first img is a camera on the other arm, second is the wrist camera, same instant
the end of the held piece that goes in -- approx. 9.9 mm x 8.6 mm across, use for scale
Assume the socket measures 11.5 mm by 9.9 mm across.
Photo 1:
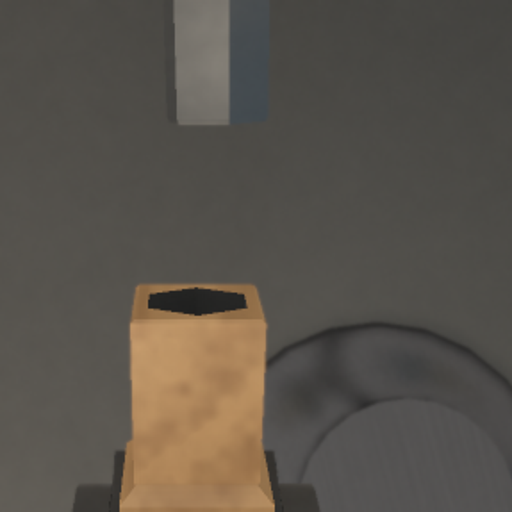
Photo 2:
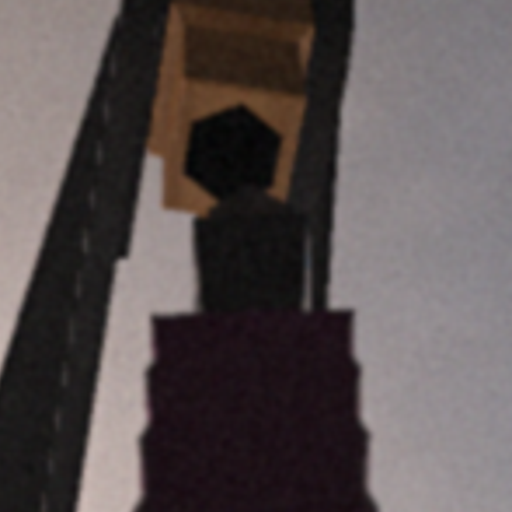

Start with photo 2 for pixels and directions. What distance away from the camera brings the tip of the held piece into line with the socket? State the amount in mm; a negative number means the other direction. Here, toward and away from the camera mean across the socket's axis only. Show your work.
Photo 2: tip at [250, 230], socket at [232, 155]
Photo 1: tip at [216, 122], socket at [197, 300]
Let g be the gap along the axis, d the offset away from photo 2's camera, and s the offset to the right in photo 2
s ≈ 1.4 mm
In photo 2 it looks 7.3 mm out along the axis: 0.36 g + 0.93 d - 0.01 s = 7.3
In photo 1 it looks 16.3 mm out along the axis: 0.97 g - 0.24 d + 0.06 s = 16.3
Solving: g = 17.0 mm, d = 1.3 mm
Final answer: -1.3
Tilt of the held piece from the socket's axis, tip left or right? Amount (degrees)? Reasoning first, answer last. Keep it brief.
Tip at [250, 230]
50 mm back along its center line: [254, 465]
If it were straight, that would be at [268, 488]
The difference has a component of 12.3 px left
At about 12.77 px/mm, that's 12.3 / 12.77 = 1.0 mm
Its back end leans asin(1.0 / 50) = 1° that way, so its tip points right
Final answer: right, 1°
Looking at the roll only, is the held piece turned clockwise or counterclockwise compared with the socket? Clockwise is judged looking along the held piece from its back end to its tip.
counterclockwise
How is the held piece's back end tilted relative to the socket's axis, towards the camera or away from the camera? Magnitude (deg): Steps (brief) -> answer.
Tip at [250, 230]
50 mm back along its center line: [254, 465]
If it were straight, that would be at [268, 488]
The difference has a component of 23.7 px towards the camera
At about 11.18 px/mm, that's 23.7 / 11.18 = 2.1 mm
Its back end leans asin(2.1 / 50) = 2° that way, so its tip points away from the camera
Final answer: towards, 2°
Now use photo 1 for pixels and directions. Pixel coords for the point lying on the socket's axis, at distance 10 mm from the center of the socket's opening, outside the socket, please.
[198, 198]
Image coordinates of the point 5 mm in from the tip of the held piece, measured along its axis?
[216, 62]
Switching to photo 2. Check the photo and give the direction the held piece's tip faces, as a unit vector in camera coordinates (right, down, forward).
[0.03, -0.56, 0.83]
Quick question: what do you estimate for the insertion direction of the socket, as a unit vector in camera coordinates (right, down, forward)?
[0.00, -0.59, 0.80]
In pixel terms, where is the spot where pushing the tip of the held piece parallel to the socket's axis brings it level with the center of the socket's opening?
[246, 165]
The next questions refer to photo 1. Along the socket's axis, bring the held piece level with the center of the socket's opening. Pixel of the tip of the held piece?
[213, 303]
